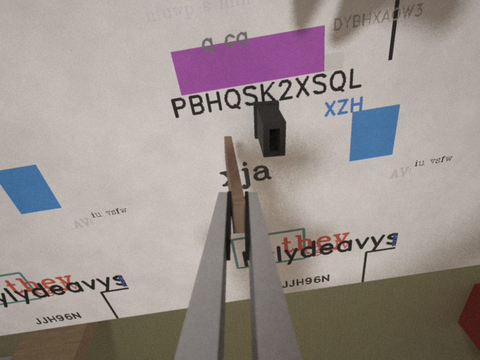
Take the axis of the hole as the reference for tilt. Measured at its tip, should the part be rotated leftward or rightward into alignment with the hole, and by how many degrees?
Rightward, 3°
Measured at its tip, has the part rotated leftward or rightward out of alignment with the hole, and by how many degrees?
Leftward, 3°
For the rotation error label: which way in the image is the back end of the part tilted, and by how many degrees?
Right, 3°
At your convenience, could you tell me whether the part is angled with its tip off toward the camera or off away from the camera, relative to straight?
Away
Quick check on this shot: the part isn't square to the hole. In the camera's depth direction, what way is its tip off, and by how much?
Away from the camera, 6°
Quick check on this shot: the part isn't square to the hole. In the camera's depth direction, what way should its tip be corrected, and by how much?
Toward the camera, 6°
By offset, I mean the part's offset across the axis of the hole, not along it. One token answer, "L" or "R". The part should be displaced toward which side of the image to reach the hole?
R
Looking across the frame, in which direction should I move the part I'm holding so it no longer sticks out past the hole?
To the right.
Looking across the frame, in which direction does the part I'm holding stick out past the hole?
To the left.
